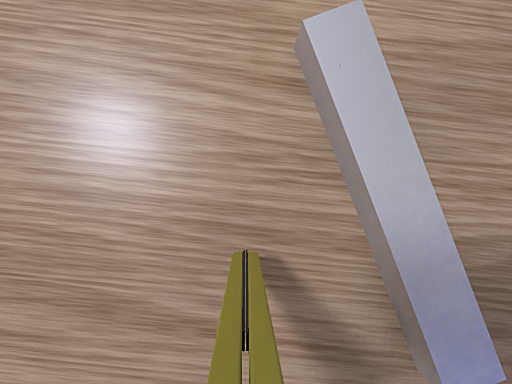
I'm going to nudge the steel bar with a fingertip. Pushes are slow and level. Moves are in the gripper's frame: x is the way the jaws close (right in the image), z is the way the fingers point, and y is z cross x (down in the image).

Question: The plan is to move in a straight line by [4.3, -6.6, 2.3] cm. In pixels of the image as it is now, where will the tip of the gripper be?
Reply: [359, 70]

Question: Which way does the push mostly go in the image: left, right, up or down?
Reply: up

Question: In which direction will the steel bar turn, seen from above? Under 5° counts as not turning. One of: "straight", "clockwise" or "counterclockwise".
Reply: clockwise
